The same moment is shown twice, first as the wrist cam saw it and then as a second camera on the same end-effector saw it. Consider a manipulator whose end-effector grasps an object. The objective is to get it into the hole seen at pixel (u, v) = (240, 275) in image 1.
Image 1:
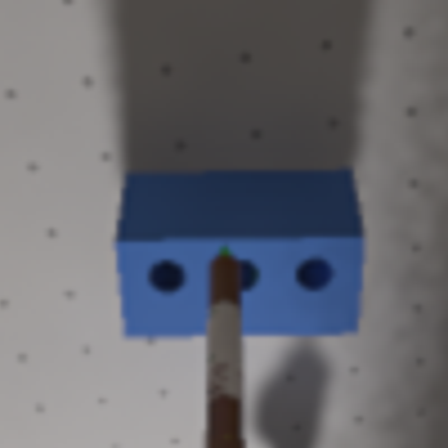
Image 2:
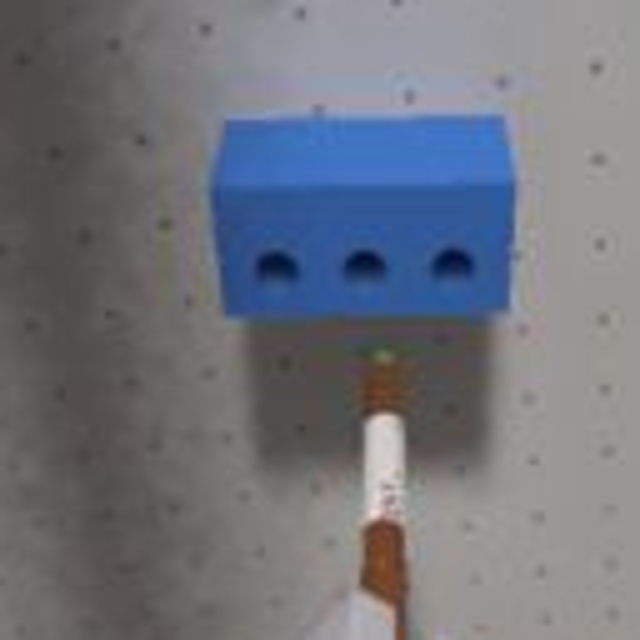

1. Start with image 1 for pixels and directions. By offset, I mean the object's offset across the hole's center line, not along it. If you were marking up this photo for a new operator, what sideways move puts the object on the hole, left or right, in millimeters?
Right, 4 mm
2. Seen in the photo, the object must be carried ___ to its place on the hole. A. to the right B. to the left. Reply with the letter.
A
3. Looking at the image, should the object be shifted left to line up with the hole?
No
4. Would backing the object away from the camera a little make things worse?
No
